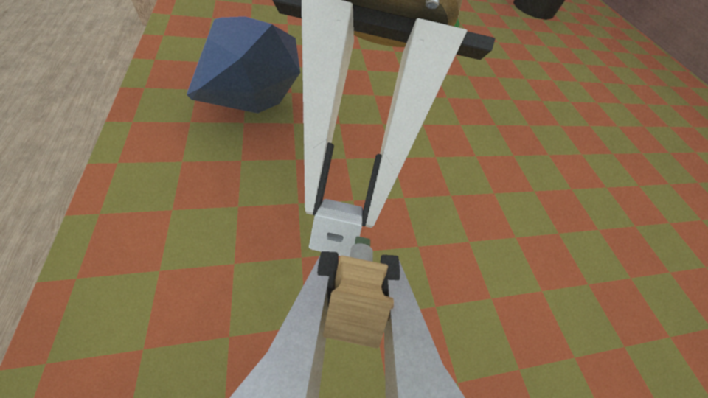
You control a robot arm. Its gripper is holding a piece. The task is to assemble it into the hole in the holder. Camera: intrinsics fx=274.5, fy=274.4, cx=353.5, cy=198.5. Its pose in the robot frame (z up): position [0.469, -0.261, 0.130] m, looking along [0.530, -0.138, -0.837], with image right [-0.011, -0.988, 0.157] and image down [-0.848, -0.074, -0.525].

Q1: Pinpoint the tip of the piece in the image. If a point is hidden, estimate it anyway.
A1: x=362, y=239
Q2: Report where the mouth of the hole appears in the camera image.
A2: x=334, y=237
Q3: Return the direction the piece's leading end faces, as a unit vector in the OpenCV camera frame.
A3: [0.07, -0.30, 0.95]
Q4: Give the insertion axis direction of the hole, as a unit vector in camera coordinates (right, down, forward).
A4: [0.05, -0.30, 0.95]
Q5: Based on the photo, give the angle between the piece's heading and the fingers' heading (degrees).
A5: 17 degrees
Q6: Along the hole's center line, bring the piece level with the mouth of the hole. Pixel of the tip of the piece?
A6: x=362, y=237
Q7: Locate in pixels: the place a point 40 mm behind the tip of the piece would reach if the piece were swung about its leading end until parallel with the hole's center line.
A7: x=359, y=299
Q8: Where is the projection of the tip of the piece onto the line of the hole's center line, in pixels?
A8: x=334, y=239
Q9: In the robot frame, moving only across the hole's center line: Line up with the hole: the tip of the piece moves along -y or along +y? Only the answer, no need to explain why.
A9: +y
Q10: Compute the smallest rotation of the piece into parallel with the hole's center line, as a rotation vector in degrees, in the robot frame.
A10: [0, 0, 1]
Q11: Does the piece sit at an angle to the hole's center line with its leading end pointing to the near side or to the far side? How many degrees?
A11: 0 degrees
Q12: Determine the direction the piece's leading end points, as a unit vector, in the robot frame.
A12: [0.76, -0.17, -0.63]
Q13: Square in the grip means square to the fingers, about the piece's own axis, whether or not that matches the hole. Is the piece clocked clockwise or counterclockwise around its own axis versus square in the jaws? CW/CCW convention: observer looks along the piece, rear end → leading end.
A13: Clockwise
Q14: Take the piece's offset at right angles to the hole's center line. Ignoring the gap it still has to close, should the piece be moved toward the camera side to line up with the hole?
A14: No
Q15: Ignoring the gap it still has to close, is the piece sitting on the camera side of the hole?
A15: Yes
